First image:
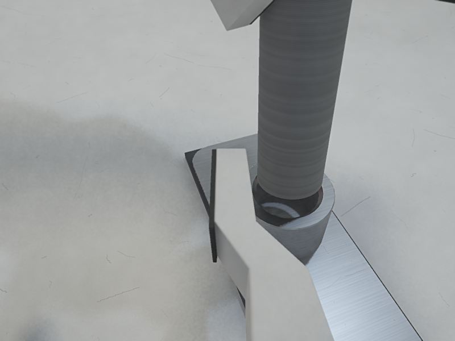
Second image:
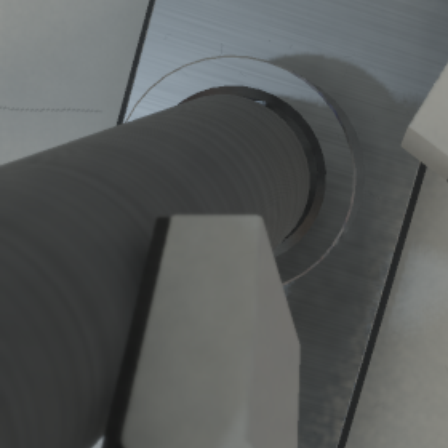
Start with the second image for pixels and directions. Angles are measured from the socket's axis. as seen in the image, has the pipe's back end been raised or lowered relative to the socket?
it's been lowered.

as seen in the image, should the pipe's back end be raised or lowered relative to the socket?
it should be raised.

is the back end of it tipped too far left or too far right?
left

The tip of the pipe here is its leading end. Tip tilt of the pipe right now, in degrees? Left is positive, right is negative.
-4°
